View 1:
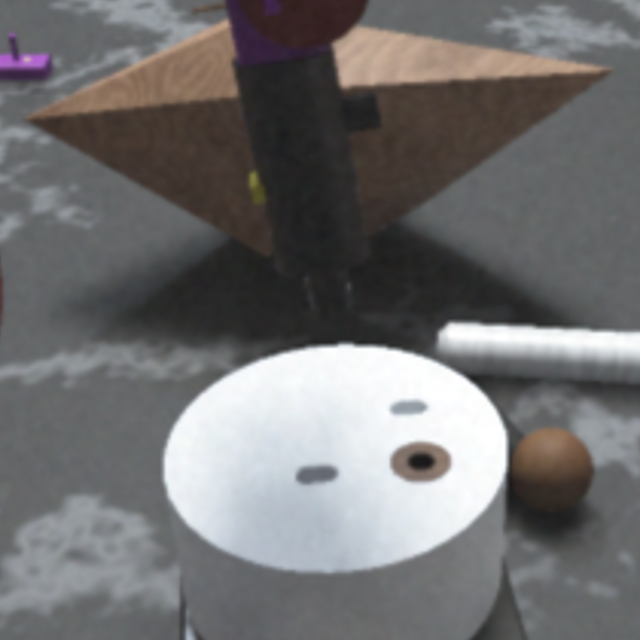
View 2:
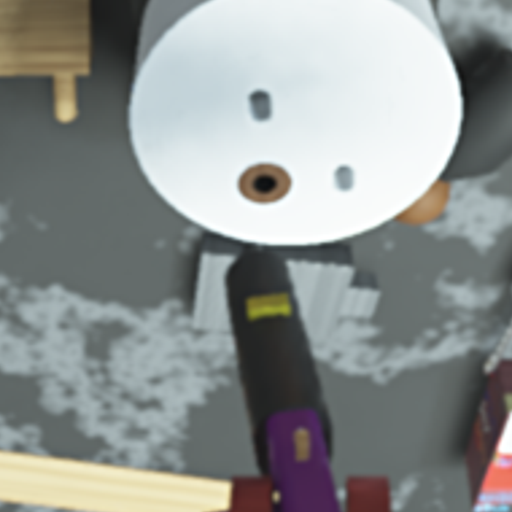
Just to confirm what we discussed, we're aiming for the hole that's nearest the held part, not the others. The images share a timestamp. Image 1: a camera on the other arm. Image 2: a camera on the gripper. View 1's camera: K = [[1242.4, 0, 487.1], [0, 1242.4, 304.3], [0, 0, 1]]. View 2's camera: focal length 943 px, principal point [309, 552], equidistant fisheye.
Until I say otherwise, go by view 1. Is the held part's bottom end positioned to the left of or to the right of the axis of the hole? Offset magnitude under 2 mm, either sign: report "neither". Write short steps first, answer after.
Tip at [332, 305], hole at [316, 473]
Gap along the axis ≈ 29.4 mm
Pushed straight in, it lands at [341, 481]
Its miss has a component of 24.7 px right
Scale that way ≈ 7.26 px/mm
Offset = 24.7 / 7.26 = 3.4 mm
Answer: right
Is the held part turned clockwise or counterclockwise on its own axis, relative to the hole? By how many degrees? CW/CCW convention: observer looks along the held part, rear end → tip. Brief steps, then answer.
Across its tip, its midline runs from [312, 309] to [352, 302]
Matched to the hole, that would run from [312, 309] to [352, 302]
So it's rolled about 0°
Answer: 0°
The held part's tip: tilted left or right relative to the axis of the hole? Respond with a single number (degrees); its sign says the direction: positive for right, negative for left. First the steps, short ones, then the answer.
Tip at [332, 305]
30 mm back along its center line: [287, 76]
If it were straight, that would be at [320, 84]
The difference has a component of 32.6 px left
At about 8.97 px/mm, that's 32.6 / 8.97 = 3.6 mm
Its rear end leans asin(3.6 / 30) = 7° that way, so its tip points right
Answer: 7
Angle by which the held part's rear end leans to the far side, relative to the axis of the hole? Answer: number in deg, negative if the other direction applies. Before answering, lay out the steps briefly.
If it were straight, the held part would be seen about 56° from end-on
It's seen about 62° from end-on
Its rear end leans 62 - 56 = 6° to the far side, so its tip points to the near side
Answer: 6
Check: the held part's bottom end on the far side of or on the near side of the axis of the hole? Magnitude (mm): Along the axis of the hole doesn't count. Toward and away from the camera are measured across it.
near side, 1.9 mm
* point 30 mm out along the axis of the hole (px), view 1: [304, 295]
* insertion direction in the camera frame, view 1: [-0.03, 0.82, 0.56]
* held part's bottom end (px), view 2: [251, 258]
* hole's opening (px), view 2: [259, 106]
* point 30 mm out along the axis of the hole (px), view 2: [266, 240]
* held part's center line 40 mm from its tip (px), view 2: [306, 500]
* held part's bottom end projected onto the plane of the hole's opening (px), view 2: [246, 125]
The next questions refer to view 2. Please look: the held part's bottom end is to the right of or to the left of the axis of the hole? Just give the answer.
left
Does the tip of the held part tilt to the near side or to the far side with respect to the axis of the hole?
far side
